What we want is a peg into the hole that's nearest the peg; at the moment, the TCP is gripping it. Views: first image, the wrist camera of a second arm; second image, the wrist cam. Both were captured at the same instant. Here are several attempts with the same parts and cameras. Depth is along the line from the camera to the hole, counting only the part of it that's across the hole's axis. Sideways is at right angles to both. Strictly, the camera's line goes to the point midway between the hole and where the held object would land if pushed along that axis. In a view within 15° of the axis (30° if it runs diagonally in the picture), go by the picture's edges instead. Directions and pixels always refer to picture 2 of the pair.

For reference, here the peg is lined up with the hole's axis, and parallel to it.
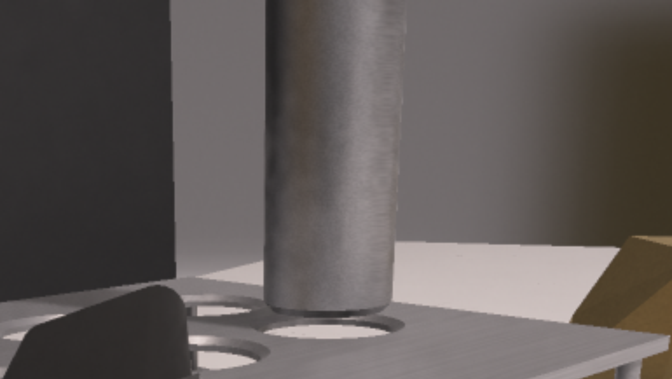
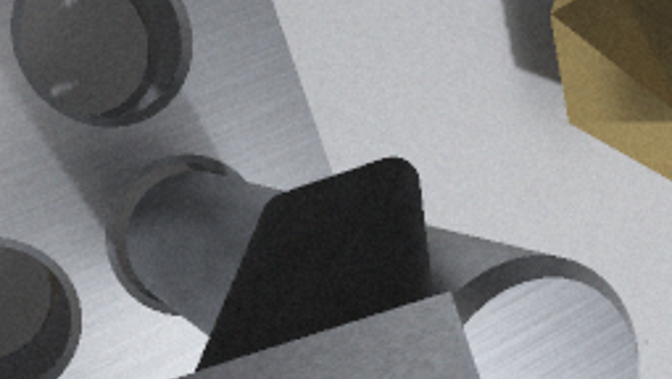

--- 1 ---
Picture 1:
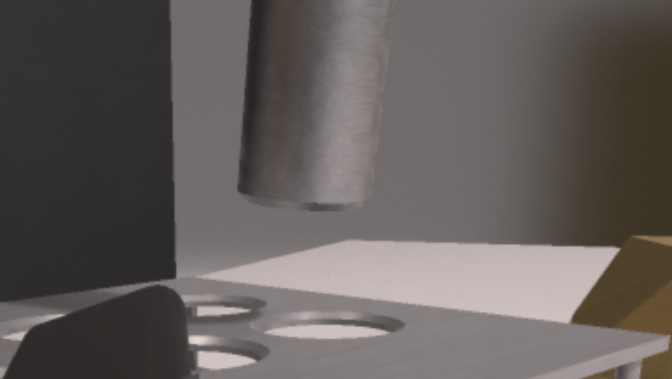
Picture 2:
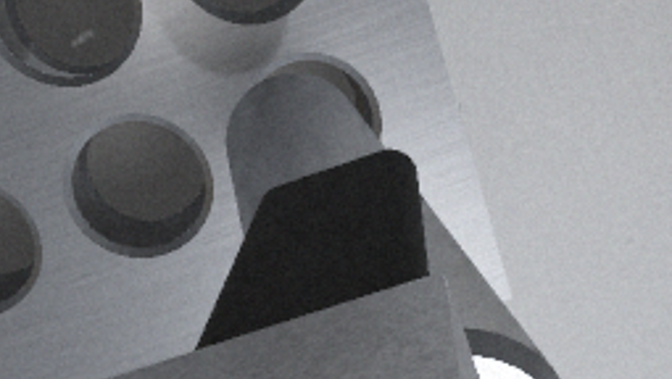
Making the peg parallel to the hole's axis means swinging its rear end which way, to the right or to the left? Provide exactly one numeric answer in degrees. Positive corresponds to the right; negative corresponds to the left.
-2
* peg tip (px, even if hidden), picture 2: [293, 139]
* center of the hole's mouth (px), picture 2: [310, 127]
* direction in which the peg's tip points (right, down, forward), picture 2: [-0.21, -0.42, 0.88]

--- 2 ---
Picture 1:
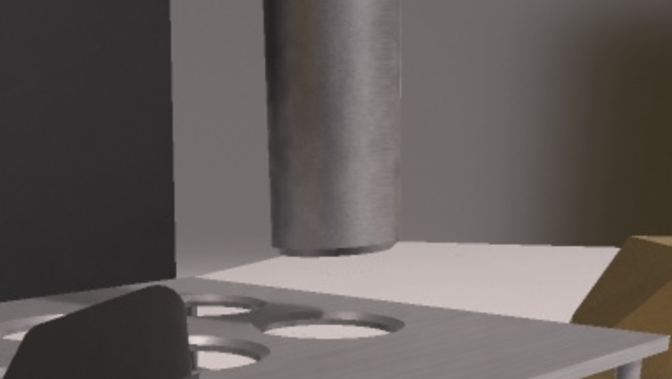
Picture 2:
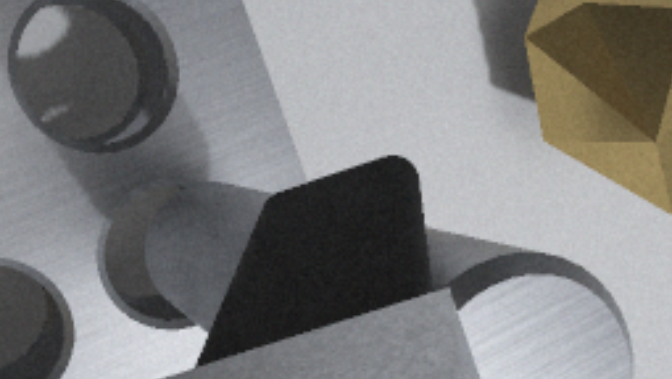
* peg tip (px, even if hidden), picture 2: [211, 248]
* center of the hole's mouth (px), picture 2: [175, 254]
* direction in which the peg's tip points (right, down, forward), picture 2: [-0.42, -0.18, 0.89]

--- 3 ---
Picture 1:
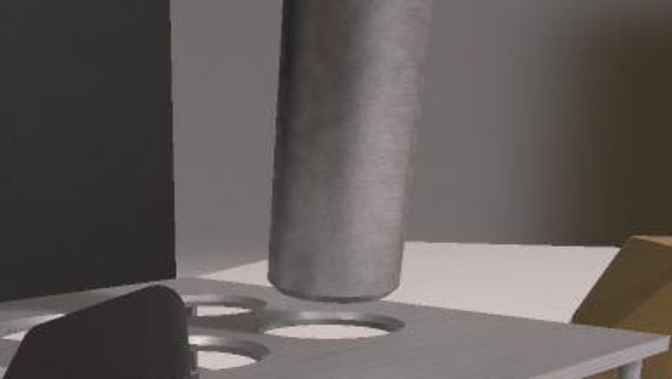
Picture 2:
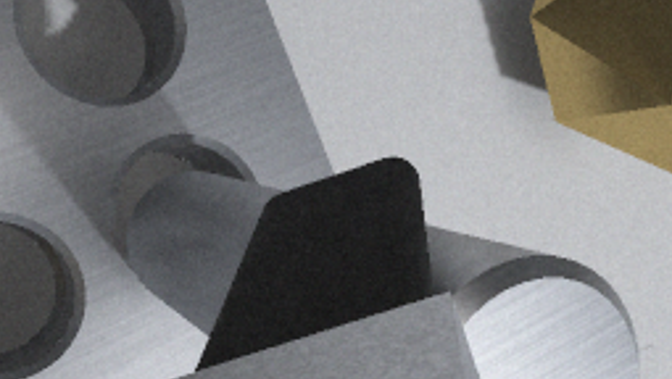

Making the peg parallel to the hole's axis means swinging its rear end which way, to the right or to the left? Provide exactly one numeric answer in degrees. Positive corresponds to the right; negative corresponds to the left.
0
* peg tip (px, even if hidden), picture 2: [193, 238]
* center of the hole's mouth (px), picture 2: [188, 214]
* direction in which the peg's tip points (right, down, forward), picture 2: [-0.46, -0.20, 0.87]
